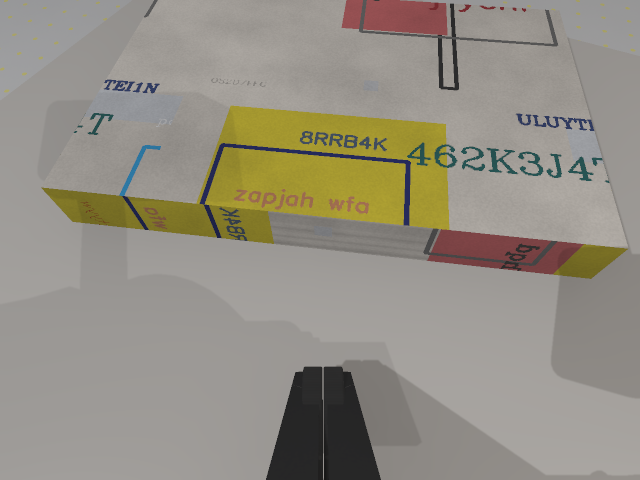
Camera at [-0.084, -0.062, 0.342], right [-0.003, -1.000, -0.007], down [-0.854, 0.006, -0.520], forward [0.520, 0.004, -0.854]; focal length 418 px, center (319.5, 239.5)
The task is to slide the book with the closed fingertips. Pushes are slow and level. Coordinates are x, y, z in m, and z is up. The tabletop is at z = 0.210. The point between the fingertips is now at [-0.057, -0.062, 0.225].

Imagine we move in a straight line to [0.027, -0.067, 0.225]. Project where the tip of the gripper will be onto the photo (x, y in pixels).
[334, 147]

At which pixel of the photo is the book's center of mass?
[339, 105]

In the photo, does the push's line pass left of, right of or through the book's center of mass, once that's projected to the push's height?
Through it

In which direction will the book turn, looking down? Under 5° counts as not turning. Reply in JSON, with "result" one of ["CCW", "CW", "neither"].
{"result": "neither"}

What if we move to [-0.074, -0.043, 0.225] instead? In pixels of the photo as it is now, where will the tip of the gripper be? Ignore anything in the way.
[249, 447]

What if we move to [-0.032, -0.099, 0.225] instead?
[446, 291]

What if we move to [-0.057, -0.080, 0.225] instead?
[390, 376]

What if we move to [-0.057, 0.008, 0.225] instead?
[67, 377]

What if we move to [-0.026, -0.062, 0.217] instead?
[322, 286]

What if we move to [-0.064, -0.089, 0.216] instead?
[418, 408]
